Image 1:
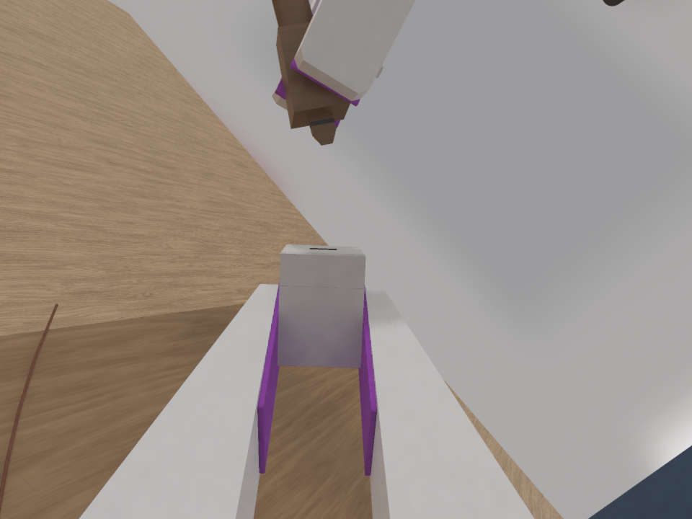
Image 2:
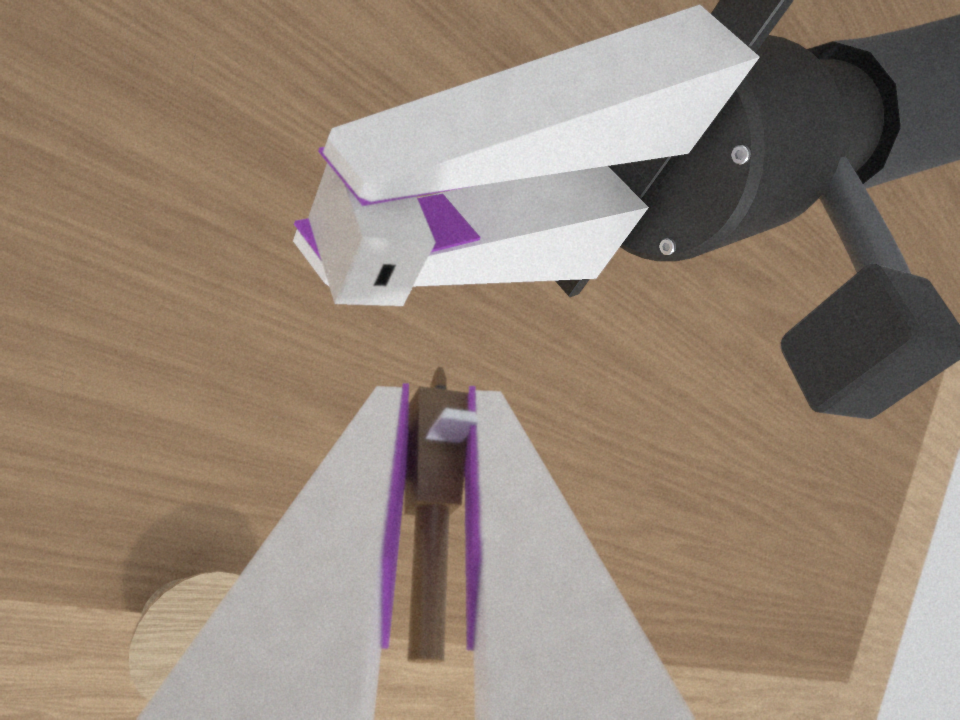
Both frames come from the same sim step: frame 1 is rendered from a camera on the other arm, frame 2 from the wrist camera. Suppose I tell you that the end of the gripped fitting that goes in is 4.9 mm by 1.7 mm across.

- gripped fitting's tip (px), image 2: (438, 369)
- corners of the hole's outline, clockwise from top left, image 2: (383, 264), (395, 265), (385, 285), (373, 285)

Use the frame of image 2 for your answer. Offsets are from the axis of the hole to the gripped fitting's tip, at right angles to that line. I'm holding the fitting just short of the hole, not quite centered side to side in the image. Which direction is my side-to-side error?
Rightward.

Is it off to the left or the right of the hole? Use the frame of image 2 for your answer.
right
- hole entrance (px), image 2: (384, 275)
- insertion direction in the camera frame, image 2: [-0.32, -0.79, 0.52]
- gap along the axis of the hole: 22.0 mm
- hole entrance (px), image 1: (323, 249)
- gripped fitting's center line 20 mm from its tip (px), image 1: (303, 53)
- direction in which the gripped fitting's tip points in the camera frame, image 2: [0.02, -0.91, 0.42]
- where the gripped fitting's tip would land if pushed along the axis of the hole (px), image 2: (403, 276)

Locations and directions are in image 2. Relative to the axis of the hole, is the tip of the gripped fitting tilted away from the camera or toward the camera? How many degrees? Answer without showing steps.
6.2° toward
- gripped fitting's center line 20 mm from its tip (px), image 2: (433, 482)

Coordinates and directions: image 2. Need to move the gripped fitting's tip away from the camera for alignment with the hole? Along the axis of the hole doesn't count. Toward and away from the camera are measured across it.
no

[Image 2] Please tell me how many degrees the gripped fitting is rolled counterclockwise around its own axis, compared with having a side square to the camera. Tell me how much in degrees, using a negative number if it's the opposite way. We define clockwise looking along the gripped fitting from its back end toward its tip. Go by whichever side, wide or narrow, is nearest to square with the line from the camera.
-13.5

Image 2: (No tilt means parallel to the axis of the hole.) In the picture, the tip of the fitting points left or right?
right
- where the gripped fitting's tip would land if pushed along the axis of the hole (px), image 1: (323, 251)
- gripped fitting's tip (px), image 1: (327, 143)
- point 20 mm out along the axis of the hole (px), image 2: (415, 360)

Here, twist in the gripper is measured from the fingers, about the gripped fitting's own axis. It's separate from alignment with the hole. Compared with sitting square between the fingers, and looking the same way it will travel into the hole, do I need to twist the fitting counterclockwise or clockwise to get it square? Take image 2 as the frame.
counterclockwise
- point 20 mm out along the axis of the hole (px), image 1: (326, 155)

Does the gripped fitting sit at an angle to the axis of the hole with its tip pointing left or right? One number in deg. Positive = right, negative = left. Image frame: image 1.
16.1

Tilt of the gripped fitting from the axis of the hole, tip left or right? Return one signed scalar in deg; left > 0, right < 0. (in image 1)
-16.1
